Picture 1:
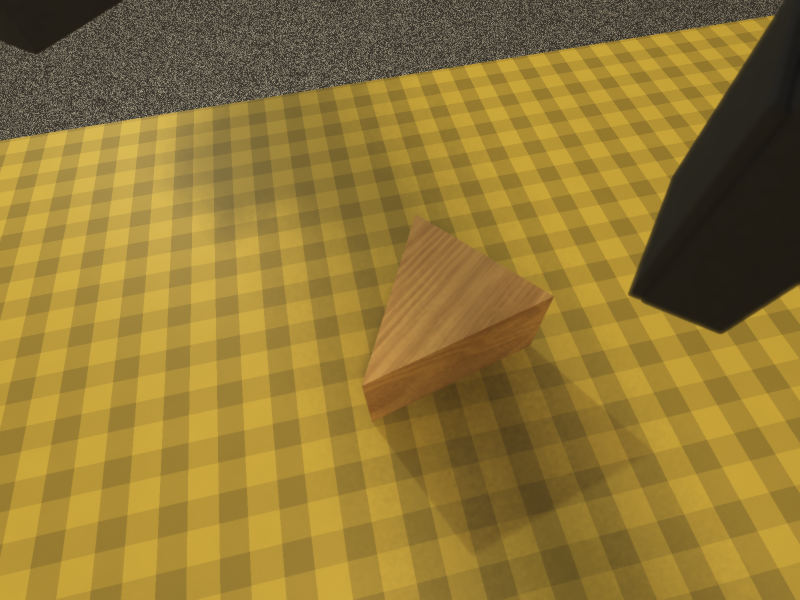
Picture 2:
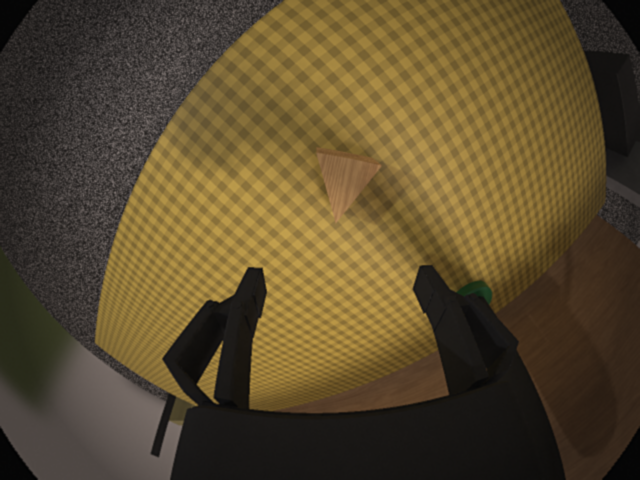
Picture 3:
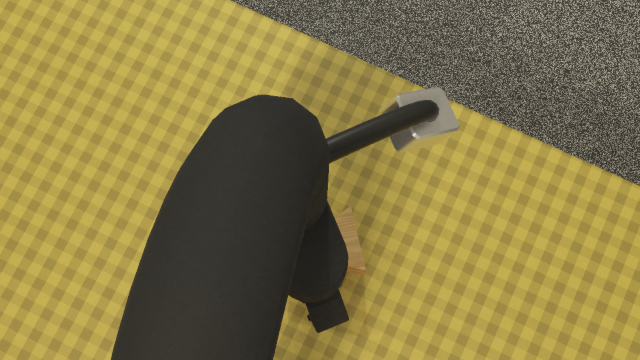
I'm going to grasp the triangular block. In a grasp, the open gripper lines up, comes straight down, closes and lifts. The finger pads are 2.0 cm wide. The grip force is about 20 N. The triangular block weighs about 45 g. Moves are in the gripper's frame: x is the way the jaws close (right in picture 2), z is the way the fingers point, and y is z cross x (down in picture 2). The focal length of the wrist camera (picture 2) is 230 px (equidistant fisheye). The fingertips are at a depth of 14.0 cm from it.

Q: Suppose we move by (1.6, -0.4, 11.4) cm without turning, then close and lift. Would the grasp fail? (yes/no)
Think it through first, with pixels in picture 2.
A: Open fingertips: (301, 204) and (392, 205)
Their height above the table: 1.7 cm
Way in: clear.
The fingers overlap it by 2.1 cm from their tips.
Width at the pads: 1.7 cm
Once gripped, the pads press on it about 25° from head-on.
Weight: about 45 g
Center of mass: (342, 176), 3.1 cm horizontally from the middle of where it's gripped
The pads can hold that.
Answer: no
